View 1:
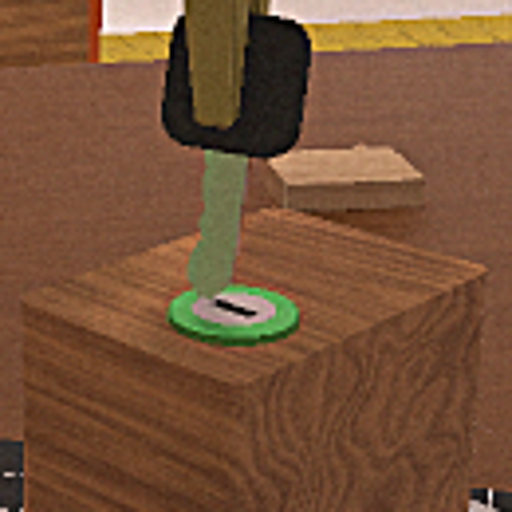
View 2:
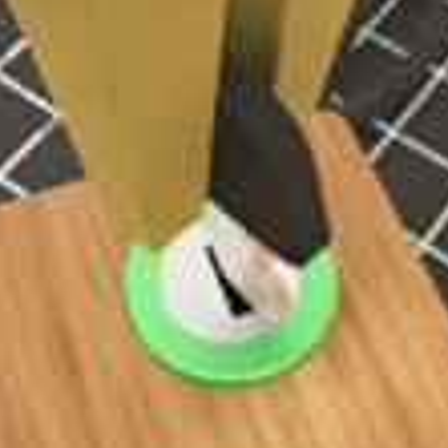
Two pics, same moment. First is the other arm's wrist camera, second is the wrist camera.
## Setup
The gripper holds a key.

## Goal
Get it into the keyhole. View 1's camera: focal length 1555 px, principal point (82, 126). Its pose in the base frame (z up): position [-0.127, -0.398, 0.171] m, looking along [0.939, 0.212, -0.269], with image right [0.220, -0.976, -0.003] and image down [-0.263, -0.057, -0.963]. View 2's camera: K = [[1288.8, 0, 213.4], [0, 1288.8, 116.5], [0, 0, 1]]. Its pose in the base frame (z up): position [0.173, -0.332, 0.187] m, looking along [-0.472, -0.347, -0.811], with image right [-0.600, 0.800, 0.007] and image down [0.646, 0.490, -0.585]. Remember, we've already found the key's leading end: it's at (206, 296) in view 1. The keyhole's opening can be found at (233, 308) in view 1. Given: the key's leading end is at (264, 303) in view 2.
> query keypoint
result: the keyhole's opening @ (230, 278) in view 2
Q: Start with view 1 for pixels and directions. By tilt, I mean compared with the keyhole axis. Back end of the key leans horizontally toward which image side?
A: Right
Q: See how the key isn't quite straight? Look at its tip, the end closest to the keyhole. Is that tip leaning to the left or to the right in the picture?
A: Left
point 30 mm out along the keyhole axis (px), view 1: (238, 140)
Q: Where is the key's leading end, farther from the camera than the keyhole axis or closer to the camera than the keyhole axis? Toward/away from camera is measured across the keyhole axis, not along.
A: farther
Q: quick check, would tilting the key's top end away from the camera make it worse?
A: yes
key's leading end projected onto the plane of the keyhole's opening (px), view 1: (205, 304)
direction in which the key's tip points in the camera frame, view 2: [0.17, 0.50, 0.85]
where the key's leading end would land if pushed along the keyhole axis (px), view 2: (264, 309)
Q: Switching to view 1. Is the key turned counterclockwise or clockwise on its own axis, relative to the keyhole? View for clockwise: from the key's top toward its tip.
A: counterclockwise
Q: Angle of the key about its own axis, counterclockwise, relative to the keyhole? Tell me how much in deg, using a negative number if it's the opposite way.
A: 23
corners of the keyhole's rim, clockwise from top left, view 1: (208, 303), (218, 299), (259, 313), (249, 318)
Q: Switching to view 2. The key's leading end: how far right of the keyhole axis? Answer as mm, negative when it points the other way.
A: 4
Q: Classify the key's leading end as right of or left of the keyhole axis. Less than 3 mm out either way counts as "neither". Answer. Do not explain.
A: right
